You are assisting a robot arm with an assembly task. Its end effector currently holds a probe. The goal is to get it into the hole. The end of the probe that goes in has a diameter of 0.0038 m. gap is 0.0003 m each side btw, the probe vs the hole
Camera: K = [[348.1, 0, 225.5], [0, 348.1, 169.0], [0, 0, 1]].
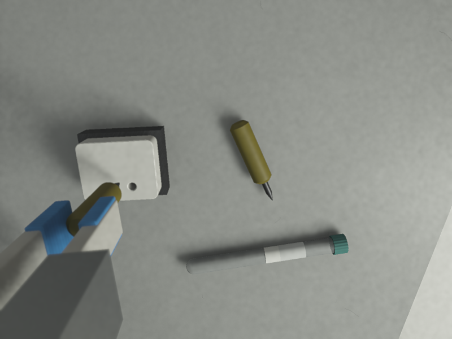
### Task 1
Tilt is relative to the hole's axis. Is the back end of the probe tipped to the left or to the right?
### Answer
left
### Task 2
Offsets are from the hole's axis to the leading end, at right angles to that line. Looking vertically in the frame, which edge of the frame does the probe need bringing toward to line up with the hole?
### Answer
The bottom edge
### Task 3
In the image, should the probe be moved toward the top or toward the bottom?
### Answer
Bottom
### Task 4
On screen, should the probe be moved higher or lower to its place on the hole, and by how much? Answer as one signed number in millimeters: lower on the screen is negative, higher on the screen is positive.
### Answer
-3 mm
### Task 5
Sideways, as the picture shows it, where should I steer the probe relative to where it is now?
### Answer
Further right
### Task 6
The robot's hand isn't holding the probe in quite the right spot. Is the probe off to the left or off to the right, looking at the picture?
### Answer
It's off to the left.
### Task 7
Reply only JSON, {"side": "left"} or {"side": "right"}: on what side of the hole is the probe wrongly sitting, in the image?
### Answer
{"side": "left"}
